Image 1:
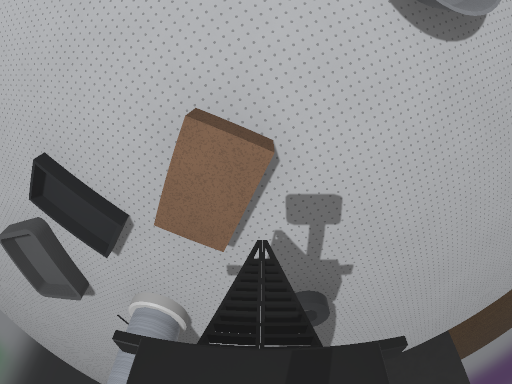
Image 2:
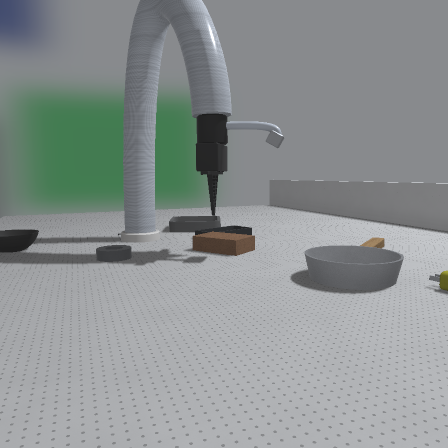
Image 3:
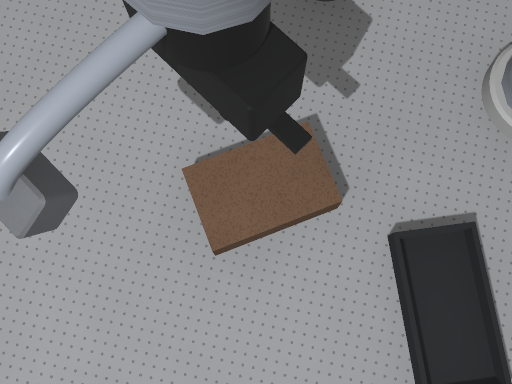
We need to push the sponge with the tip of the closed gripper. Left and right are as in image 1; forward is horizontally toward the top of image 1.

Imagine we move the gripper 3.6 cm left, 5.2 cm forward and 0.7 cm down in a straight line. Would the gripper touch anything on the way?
No.
